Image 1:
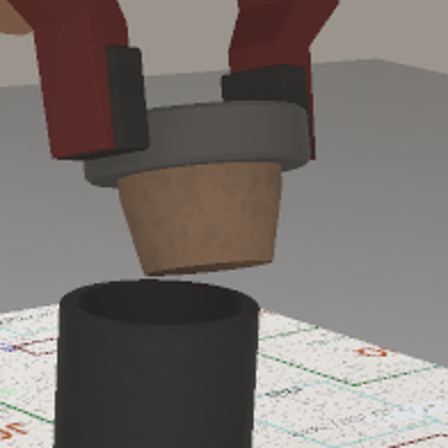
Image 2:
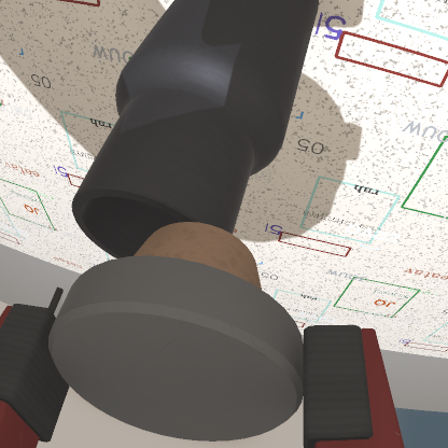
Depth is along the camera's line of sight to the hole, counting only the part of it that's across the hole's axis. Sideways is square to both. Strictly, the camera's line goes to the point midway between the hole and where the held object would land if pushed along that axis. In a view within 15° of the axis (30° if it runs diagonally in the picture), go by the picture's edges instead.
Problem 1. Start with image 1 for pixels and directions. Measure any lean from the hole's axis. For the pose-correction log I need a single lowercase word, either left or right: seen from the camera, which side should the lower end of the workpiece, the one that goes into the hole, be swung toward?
left

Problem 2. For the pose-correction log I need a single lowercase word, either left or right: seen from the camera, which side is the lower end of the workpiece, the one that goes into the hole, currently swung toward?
right

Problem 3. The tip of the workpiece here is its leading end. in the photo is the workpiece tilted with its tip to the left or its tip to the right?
right

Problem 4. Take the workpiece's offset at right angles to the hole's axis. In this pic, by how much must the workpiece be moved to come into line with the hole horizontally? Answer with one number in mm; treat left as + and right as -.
+8.4 mm

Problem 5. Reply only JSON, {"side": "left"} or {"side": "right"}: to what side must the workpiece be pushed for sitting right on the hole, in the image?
{"side": "left"}

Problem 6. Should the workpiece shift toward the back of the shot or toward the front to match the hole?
Toward the front

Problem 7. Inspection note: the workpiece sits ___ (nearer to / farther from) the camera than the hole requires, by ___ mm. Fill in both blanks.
Farther from, 10.9 mm

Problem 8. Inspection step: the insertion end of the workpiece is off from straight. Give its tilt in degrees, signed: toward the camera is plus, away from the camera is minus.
18°
